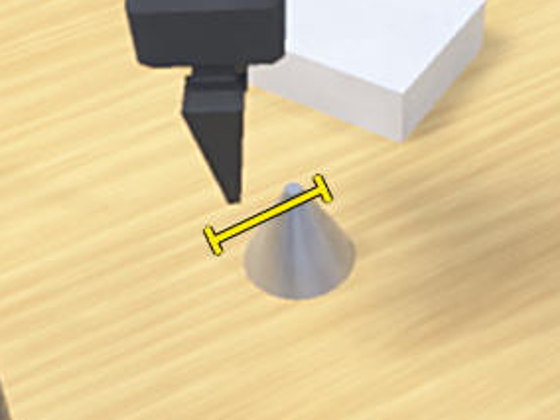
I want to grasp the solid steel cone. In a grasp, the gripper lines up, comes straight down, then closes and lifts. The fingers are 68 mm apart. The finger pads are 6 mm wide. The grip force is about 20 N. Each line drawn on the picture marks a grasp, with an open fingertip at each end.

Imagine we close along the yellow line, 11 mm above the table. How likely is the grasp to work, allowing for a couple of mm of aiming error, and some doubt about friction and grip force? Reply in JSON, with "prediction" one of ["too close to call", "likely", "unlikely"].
{"prediction": "unlikely"}
